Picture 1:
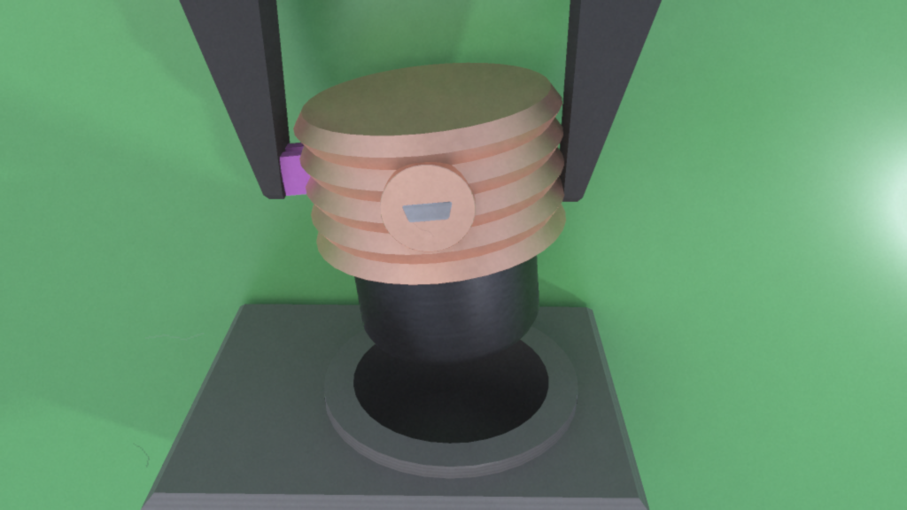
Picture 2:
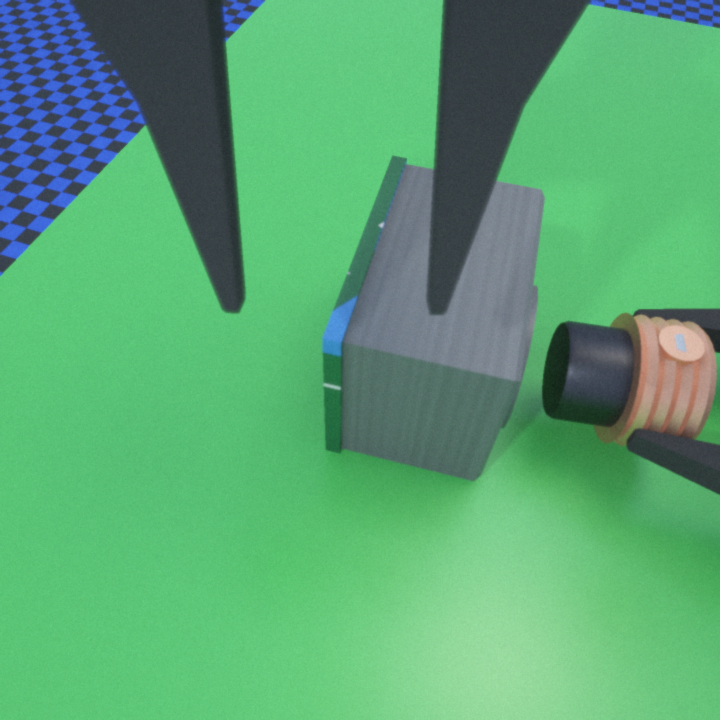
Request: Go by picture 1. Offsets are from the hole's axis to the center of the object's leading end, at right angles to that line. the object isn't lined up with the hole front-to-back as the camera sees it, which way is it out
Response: back, away from the camera

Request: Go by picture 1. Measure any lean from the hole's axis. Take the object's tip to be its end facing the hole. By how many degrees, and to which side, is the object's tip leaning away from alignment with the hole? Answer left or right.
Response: 6 degrees, right

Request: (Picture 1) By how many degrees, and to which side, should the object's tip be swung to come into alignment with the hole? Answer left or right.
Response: 6 degrees, left
